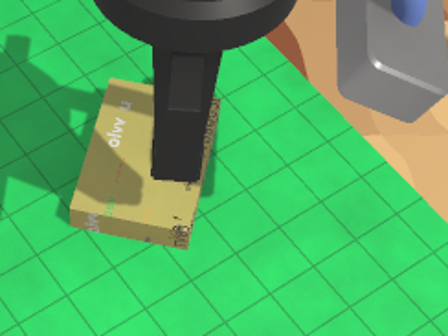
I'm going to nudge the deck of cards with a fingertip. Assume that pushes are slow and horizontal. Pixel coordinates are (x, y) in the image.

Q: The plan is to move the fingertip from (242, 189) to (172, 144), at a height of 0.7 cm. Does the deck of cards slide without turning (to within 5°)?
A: No.
